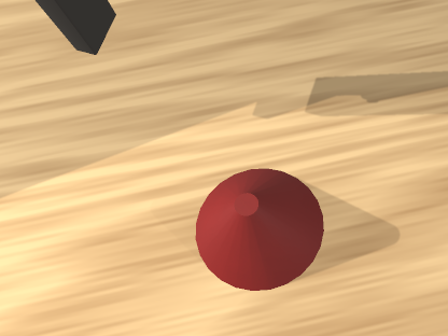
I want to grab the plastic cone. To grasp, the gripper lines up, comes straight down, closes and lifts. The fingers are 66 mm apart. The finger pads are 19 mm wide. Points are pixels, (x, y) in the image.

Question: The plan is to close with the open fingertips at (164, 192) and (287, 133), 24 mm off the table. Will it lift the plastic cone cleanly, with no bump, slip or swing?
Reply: No
